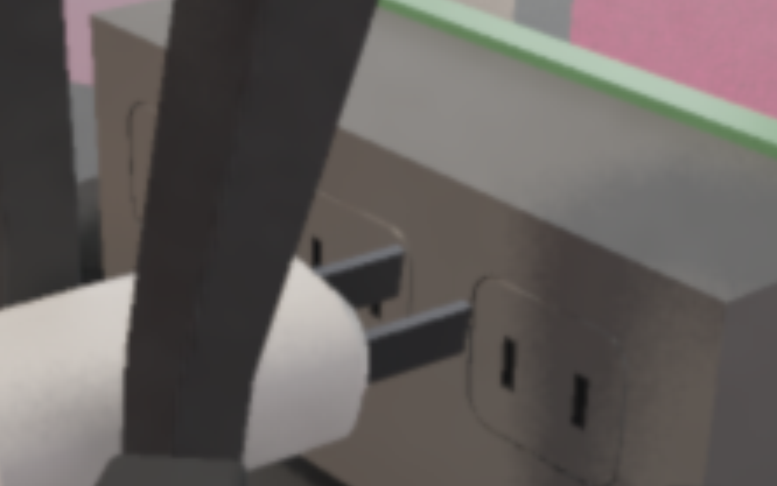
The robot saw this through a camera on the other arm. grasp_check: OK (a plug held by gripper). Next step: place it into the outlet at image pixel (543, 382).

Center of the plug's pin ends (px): (433, 297)
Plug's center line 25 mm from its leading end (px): (248, 354)
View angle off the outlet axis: 50°
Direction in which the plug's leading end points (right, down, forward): [0.82, -0.30, 0.49]
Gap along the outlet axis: 20 mm
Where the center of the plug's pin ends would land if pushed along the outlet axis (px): (555, 254)
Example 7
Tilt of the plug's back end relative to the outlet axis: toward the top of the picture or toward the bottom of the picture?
Up
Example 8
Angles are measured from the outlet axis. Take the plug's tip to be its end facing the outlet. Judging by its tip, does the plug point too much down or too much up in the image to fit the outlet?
down
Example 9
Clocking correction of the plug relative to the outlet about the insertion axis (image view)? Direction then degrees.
CCW 9 deg
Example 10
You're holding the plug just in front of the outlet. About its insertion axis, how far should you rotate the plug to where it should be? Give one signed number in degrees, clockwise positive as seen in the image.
-9°
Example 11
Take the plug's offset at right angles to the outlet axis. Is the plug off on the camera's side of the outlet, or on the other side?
the camera's side
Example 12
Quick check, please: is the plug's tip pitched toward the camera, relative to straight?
Yes
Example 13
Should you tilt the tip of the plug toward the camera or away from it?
away
